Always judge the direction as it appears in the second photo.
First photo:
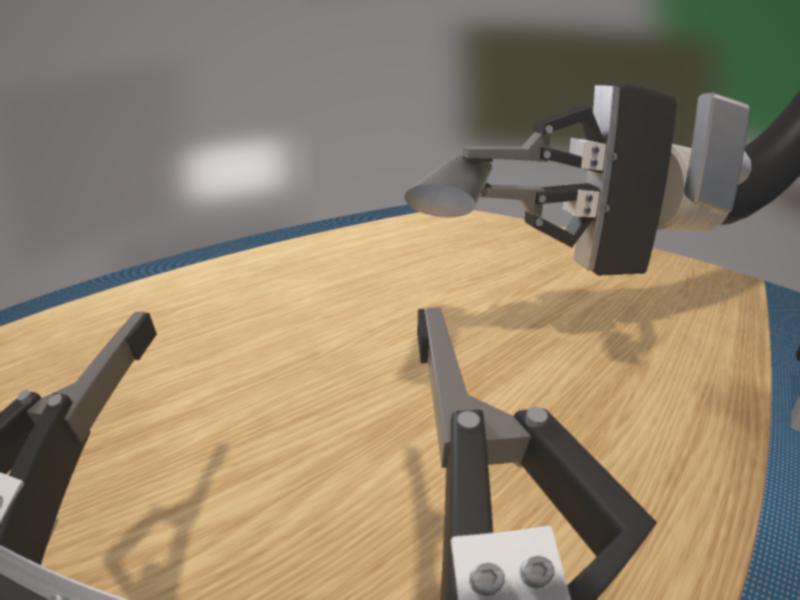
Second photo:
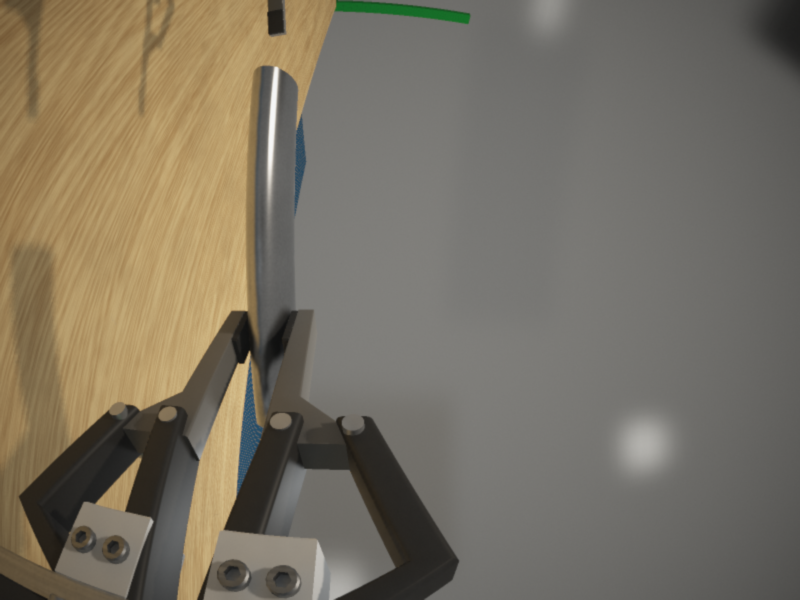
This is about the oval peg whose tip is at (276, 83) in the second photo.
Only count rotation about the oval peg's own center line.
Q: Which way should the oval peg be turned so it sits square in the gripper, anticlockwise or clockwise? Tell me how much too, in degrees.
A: clockwise, 2.2 degrees
